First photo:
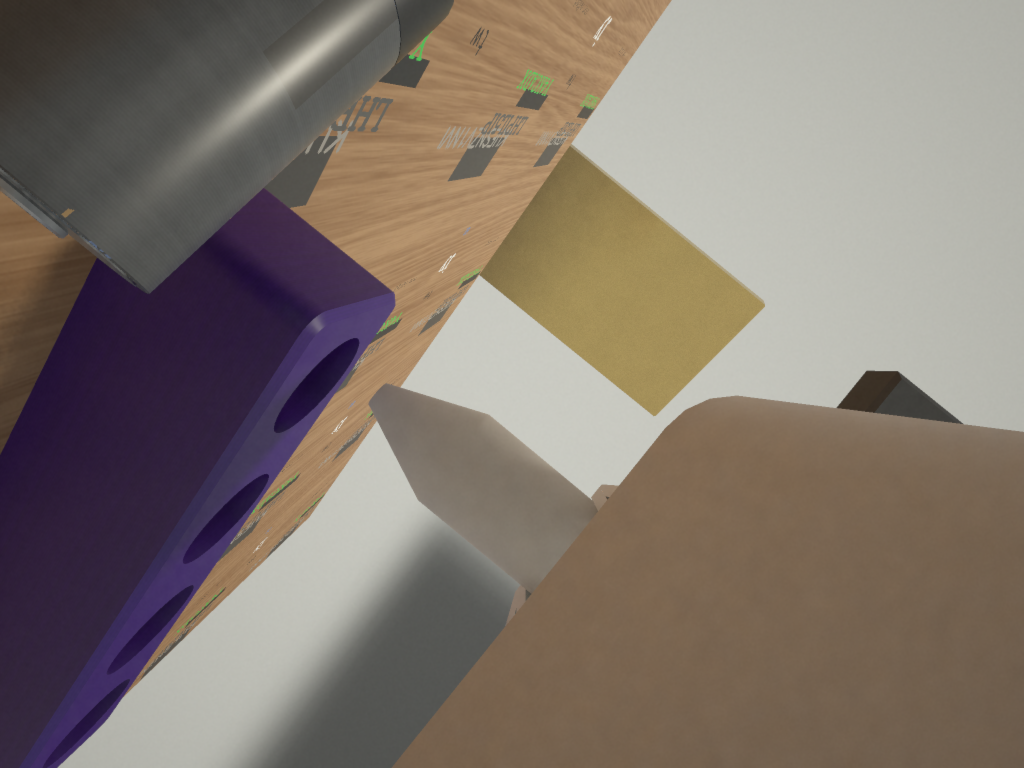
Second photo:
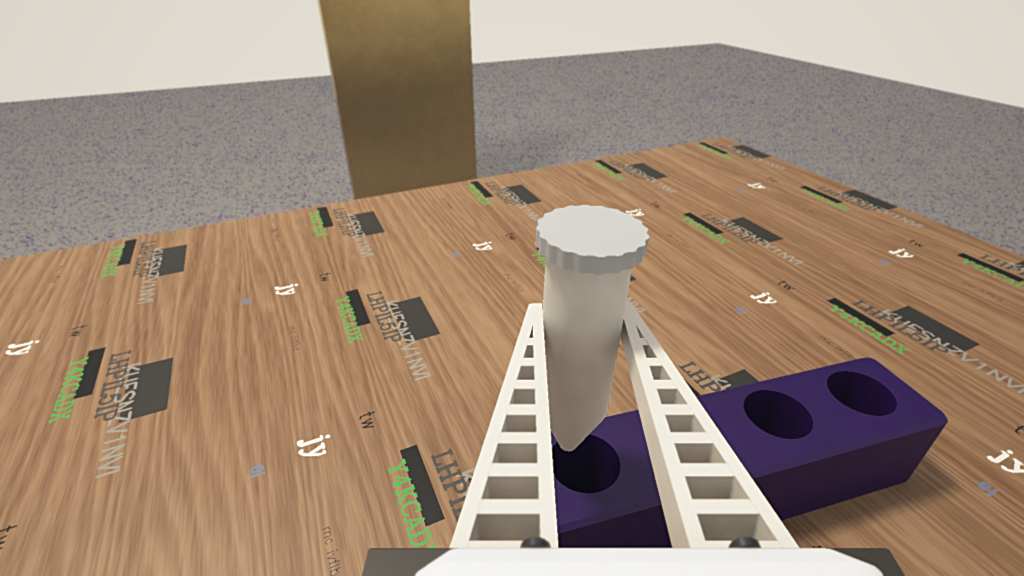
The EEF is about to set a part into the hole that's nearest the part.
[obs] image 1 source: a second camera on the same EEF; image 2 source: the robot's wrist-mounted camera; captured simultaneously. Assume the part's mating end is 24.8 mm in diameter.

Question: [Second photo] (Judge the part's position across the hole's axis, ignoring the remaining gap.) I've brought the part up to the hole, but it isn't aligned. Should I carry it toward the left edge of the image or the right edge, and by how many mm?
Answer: The right edge, 7 mm
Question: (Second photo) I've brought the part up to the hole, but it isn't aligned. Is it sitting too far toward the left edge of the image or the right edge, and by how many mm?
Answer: The left edge, 7 mm
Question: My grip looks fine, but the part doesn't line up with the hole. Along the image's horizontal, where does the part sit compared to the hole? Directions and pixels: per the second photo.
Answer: To the left of it.
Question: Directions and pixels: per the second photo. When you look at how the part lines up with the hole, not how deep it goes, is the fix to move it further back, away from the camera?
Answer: Yes
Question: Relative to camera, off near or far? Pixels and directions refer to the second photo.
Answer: Near
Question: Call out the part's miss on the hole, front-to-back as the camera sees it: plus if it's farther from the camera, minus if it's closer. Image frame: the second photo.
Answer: -3 mm
